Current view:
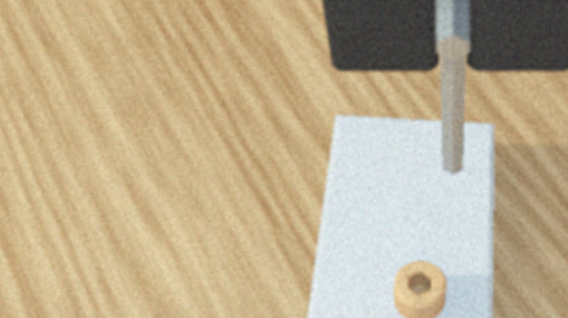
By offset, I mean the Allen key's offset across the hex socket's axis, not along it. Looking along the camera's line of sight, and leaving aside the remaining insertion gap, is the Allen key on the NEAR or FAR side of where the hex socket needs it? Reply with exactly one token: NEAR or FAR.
FAR
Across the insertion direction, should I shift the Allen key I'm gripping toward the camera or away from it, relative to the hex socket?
I should shift it toward the camera.
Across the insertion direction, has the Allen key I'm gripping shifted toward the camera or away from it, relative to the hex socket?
It has shifted away from the camera.
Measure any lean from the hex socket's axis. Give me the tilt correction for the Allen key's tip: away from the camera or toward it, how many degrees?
Toward the camera, 5°
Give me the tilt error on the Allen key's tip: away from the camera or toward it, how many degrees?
Away from the camera, 5°
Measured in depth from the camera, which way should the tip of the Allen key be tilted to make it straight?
Toward the camera
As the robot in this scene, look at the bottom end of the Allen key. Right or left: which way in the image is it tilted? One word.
right
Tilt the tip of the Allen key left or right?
Left
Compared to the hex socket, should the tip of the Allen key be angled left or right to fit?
Left.
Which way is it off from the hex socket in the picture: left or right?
Right
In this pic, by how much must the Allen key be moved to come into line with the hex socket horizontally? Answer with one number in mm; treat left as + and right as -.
+3 mm
